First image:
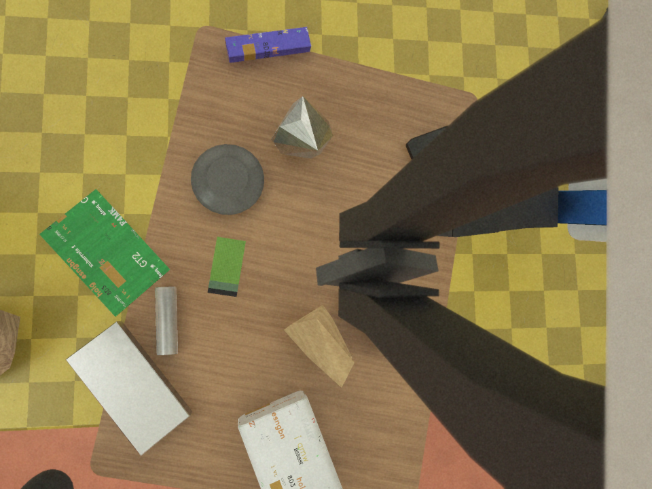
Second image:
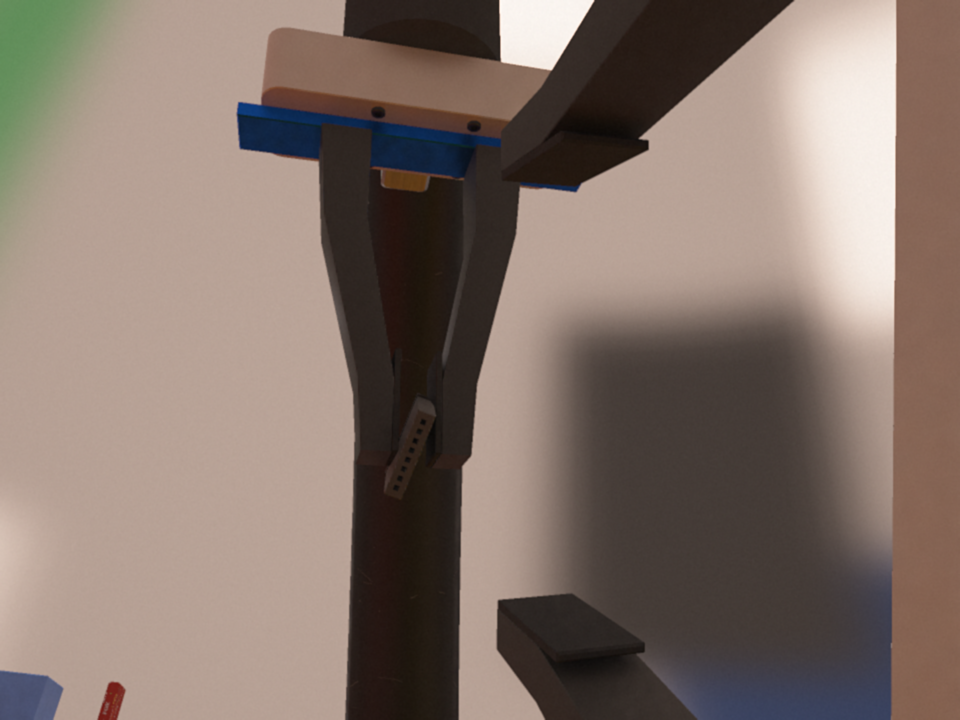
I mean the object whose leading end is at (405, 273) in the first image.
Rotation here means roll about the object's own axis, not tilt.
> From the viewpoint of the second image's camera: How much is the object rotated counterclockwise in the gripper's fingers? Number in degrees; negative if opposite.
-16.9
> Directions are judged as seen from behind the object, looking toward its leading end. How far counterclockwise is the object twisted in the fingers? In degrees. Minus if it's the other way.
16.9
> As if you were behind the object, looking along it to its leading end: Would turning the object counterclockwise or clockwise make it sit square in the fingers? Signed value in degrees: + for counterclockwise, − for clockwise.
-16.9
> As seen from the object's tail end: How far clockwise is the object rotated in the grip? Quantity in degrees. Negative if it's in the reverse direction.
-16.9
